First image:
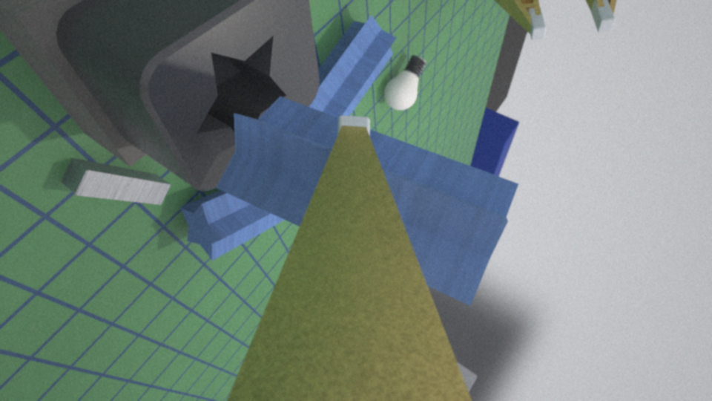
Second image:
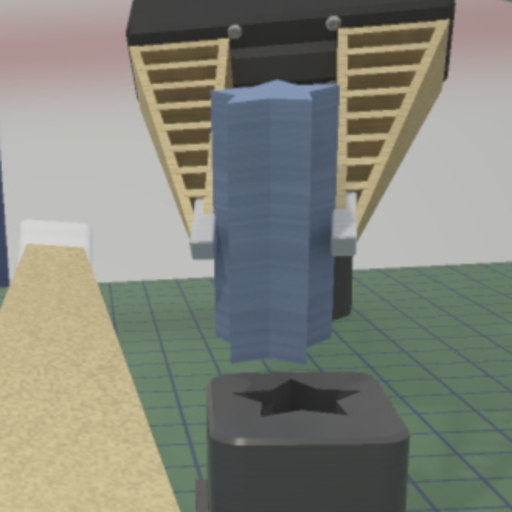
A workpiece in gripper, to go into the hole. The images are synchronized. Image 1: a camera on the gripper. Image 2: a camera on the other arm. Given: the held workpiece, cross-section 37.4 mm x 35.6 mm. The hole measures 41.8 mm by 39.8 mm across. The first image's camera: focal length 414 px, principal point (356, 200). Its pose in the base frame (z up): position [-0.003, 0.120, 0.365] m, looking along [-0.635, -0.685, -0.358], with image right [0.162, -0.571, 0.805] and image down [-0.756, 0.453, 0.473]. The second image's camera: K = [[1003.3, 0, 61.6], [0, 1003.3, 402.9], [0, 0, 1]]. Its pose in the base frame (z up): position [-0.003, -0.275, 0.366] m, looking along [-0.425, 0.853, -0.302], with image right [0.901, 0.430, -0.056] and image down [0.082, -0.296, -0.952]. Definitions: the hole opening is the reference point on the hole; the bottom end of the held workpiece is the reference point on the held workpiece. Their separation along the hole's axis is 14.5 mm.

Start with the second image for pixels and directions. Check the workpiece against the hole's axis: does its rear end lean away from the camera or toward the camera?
toward

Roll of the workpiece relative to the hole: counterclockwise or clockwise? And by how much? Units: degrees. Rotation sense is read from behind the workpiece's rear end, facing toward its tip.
8° clockwise

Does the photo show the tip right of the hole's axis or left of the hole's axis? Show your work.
Tip at (271, 344), hole at (297, 398)
Gap along the axis ≈ 14.5 mm
Pushed straight in, it lands at (271, 387)
Its miss has a component of 26.9 px left
Scale that way ≈ 3.18 px/mm
Offset = 26.9 / 3.18 = 8.5 mm
Answer: left

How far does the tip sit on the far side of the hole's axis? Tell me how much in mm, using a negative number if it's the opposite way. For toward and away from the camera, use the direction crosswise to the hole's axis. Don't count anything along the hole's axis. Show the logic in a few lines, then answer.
The second image: tip at (271, 344), hole at (297, 398)
The first image: tip at (255, 150), hole at (245, 95)
Let g be the gap along the axis, d the offset away from the second image's camera, and s the offset to the right in the second image
s ≈ -8.5 mm
In the second image it looks 17.3 mm out along the axis: 0.95 g + 0.3 d = 17.3
In the first image it looks 14.3 mm across the axis (down is positive): 0.77 d - 0.64 s = 14.3
Solving: g = 14.6 mm, d = 11.5 mm
Answer: 11.5
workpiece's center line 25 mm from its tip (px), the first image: (321, 177)
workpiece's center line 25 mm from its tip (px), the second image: (271, 271)
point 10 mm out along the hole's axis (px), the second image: (298, 367)
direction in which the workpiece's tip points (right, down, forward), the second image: [0.09, 0.89, 0.44]
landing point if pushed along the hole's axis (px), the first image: (225, 131)
